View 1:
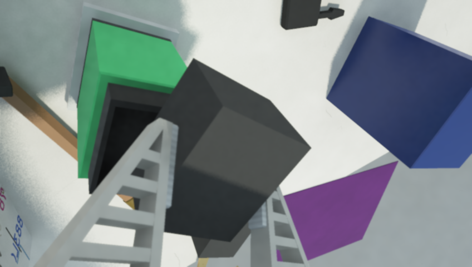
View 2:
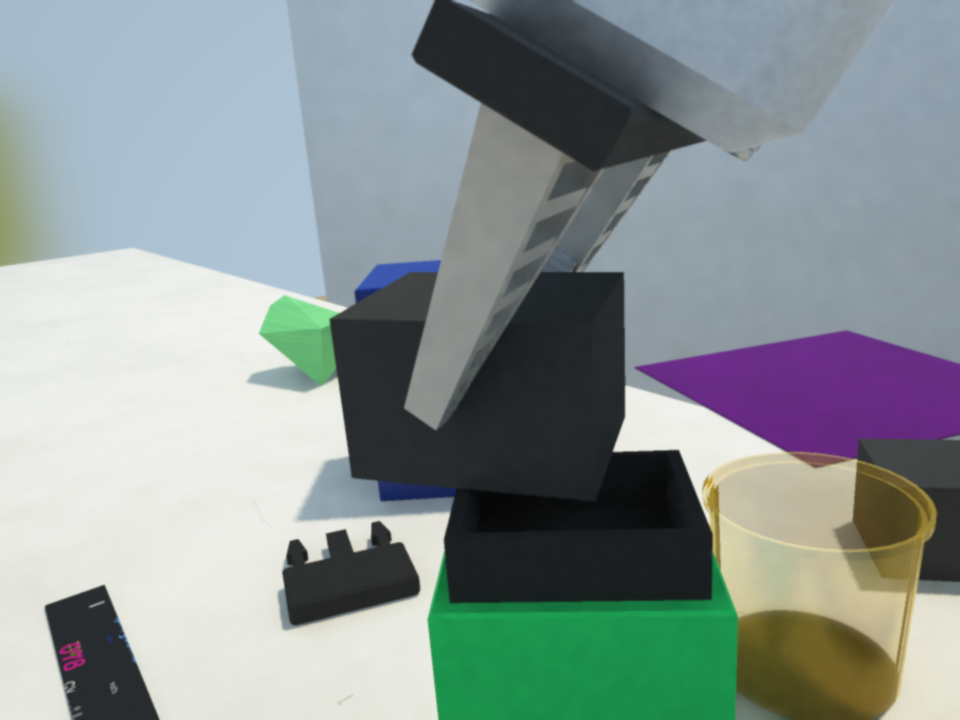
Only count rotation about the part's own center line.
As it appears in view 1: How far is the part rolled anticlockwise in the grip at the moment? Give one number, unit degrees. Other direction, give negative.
2.8
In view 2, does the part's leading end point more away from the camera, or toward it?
away
